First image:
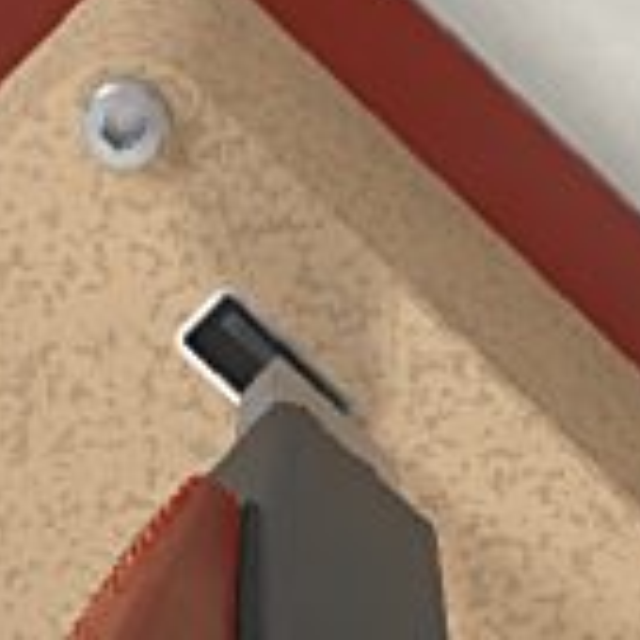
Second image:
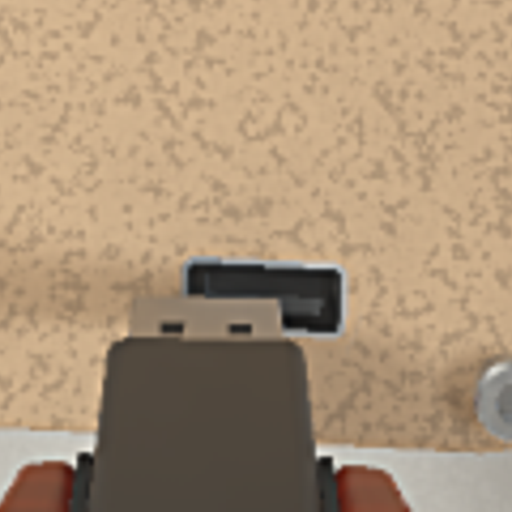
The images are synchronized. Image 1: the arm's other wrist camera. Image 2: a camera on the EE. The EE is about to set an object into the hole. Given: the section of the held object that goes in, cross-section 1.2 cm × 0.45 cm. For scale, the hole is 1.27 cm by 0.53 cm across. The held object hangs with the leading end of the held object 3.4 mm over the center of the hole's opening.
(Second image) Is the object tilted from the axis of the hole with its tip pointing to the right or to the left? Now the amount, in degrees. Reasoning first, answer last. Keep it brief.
Tip at [206, 324]
20 mm back along its center line: [205, 456]
If it were straight, that would be at [204, 453]
The difference has a component of 0.7 px to the right
At about 14.33 px/mm, that's 0.7 / 14.33 = 0.0 mm
Its rear end leans asin(0.0 / 20) = 0° that way
=> 0 deg
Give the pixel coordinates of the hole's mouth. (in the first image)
[264, 373]
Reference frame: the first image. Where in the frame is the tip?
[318, 430]
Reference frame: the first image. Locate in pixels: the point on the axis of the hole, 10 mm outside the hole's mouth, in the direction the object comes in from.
[259, 436]
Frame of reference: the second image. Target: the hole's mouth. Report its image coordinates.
[264, 297]
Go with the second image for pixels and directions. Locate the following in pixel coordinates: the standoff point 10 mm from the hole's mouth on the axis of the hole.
[267, 353]
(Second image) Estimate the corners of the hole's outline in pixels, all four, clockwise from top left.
[188, 261], [342, 269], [339, 333], [185, 325]
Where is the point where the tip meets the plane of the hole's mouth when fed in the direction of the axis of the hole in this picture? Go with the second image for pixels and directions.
[206, 305]
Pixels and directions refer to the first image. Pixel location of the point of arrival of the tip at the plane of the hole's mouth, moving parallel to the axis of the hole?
[318, 409]
